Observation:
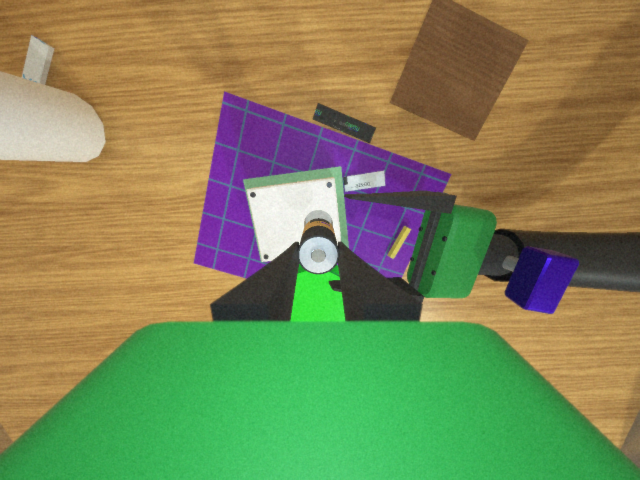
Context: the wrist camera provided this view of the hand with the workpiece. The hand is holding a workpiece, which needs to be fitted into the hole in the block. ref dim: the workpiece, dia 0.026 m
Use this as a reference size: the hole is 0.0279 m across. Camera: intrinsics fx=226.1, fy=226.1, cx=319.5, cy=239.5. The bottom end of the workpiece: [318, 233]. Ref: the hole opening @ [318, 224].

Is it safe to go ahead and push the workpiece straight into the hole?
Yes. It's lined up and straight, so guide it straight in.
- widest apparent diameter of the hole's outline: 29 px
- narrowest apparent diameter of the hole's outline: 28 px
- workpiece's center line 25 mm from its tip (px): [318, 242]
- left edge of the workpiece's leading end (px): [302, 233]
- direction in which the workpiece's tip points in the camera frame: [0.00, -0.29, 0.96]
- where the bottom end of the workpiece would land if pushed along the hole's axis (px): [318, 225]
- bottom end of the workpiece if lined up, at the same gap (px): [318, 232]
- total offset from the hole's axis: 1 mm
